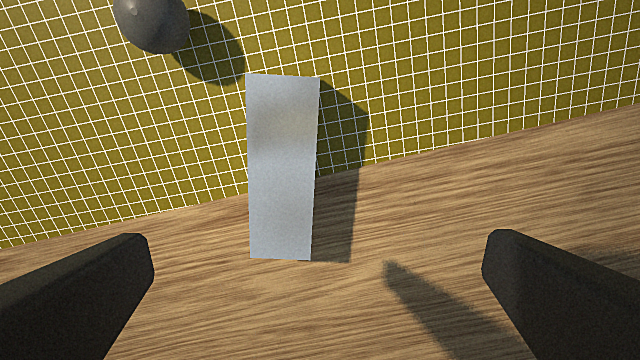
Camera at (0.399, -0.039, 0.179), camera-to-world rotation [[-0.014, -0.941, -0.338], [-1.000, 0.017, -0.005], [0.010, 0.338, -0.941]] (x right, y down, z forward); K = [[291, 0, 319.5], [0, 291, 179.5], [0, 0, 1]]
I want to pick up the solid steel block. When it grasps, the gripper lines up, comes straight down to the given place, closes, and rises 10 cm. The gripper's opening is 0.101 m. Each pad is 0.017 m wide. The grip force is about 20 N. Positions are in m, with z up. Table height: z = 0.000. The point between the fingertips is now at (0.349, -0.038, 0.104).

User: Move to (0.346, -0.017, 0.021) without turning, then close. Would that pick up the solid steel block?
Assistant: Yes.
